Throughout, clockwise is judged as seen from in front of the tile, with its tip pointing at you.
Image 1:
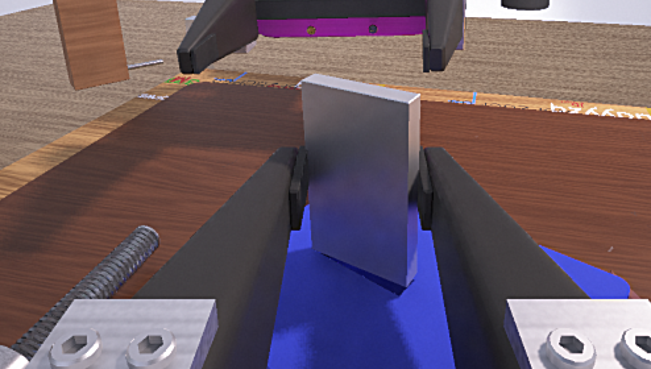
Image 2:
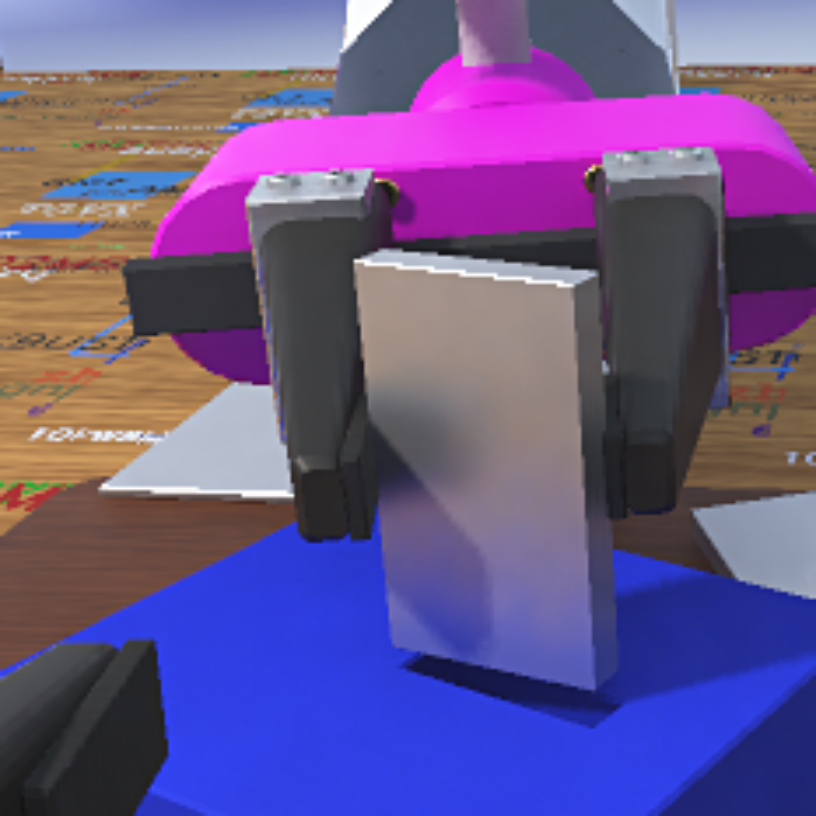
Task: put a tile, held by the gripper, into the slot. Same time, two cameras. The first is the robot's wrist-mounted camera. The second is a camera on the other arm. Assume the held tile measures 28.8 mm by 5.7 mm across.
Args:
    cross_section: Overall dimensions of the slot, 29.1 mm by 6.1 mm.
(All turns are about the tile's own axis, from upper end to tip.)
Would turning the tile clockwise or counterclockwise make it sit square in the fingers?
Clockwise
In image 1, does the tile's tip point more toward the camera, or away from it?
Away
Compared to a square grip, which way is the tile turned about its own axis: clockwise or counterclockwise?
Counterclockwise
